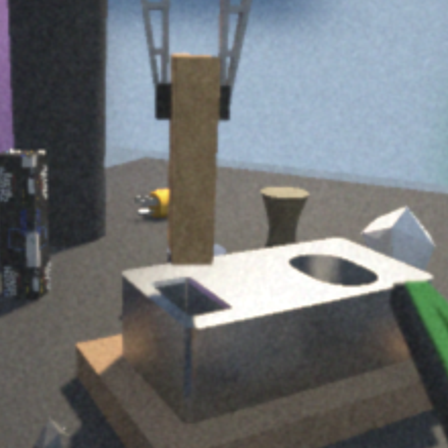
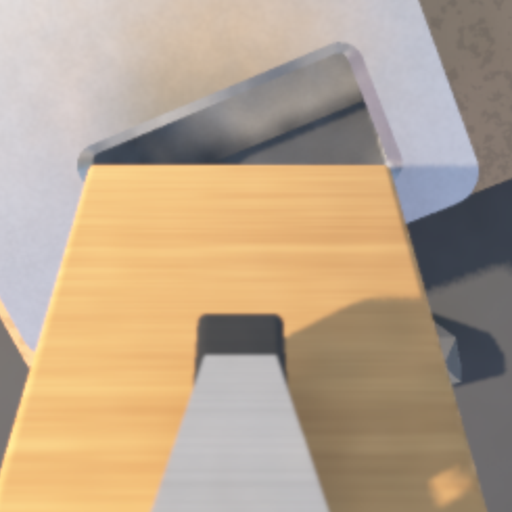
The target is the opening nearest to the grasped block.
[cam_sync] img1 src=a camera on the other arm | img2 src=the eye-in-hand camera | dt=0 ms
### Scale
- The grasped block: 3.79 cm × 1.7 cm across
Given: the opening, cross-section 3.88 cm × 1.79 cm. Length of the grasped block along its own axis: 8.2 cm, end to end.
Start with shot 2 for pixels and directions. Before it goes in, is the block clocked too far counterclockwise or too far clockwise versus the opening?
clockwise
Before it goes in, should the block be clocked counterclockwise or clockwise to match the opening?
counterclockwise
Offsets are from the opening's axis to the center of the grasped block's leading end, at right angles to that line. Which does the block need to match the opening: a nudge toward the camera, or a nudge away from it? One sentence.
It needs a nudge toward the camera.
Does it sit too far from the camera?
Yes.
